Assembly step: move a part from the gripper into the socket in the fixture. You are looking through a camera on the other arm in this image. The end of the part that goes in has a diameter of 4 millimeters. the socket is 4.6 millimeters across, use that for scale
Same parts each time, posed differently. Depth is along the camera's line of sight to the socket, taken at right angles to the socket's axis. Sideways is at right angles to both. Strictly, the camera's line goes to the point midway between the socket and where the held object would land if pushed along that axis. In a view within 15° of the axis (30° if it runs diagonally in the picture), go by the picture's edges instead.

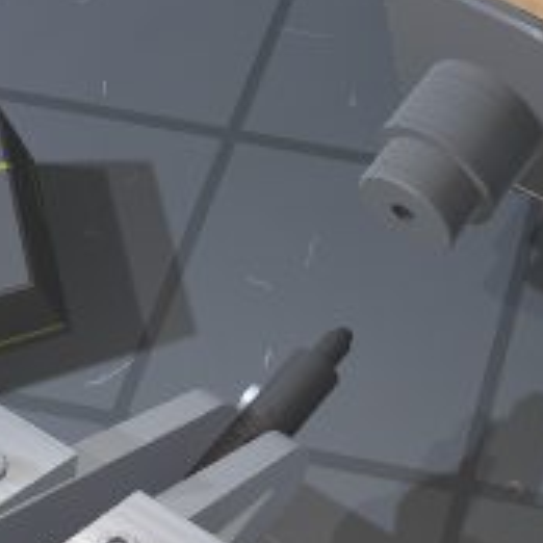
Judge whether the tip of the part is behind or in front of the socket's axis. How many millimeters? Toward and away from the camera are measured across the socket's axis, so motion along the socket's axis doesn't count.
0 mm

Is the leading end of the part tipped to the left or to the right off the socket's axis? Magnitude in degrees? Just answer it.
right, 3 degrees

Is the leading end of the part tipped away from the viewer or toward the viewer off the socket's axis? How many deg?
away, 6 degrees

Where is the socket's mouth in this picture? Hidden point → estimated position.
(405, 215)

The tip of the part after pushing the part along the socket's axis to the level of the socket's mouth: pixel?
(424, 230)

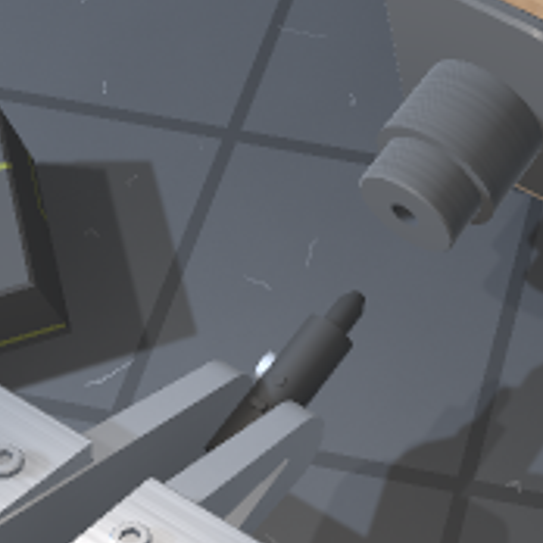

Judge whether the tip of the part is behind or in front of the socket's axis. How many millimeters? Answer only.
0 mm

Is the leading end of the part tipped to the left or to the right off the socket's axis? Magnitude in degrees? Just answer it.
0 degrees

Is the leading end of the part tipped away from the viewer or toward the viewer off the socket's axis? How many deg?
toward, 1 degree

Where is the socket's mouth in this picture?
(405, 215)

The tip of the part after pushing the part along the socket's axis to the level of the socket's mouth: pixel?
(414, 222)

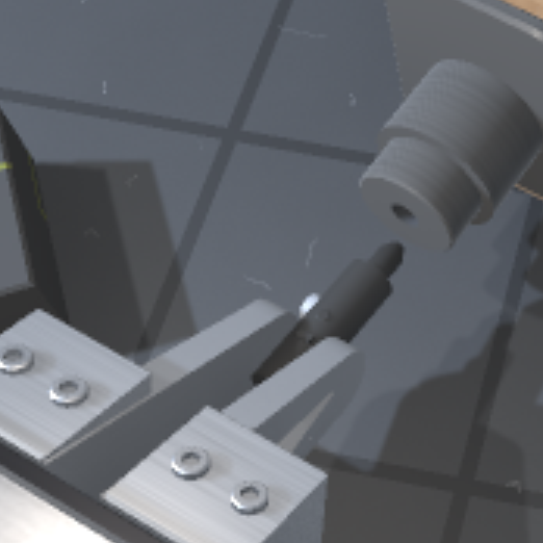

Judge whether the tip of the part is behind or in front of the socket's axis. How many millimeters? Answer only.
behind, 5 mm

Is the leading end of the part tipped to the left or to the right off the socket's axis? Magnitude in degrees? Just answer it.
right, 3 degrees

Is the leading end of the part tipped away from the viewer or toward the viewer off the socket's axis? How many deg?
away, 5 degrees

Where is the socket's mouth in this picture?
(405, 215)

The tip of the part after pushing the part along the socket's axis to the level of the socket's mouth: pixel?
(407, 234)

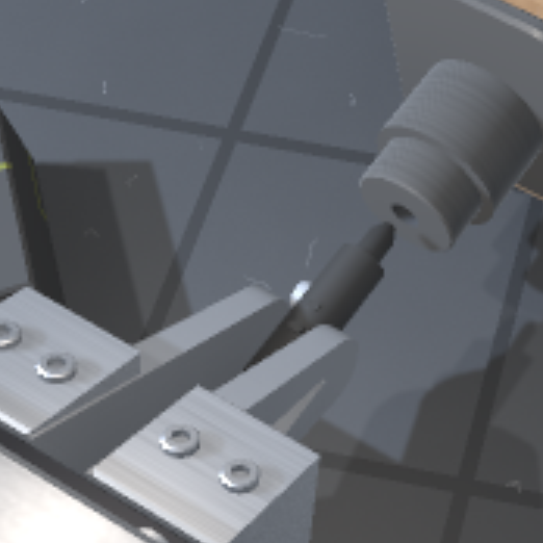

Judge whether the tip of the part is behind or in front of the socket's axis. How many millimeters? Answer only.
behind, 1 mm

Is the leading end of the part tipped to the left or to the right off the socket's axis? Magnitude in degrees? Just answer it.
0 degrees

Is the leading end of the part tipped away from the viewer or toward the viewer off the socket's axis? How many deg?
0 degrees

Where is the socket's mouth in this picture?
(405, 215)

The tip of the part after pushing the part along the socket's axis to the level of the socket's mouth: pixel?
(399, 214)

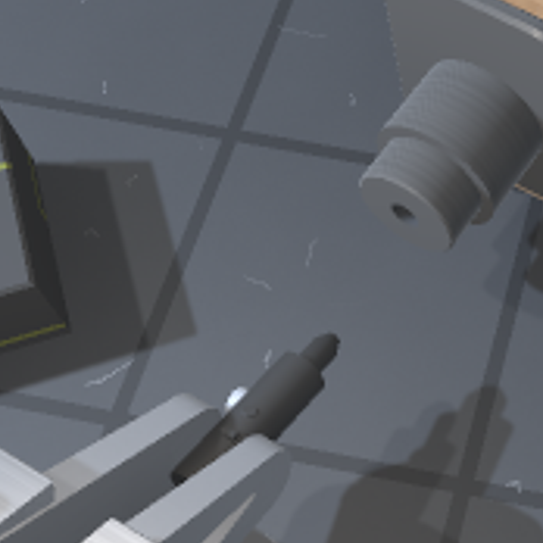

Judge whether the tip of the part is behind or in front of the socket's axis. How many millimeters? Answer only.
behind, 5 mm

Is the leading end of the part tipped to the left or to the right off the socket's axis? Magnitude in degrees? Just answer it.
right, 5 degrees

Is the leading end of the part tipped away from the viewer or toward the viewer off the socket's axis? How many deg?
away, 7 degrees

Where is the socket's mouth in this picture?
(405, 215)

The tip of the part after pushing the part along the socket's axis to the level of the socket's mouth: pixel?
(411, 236)
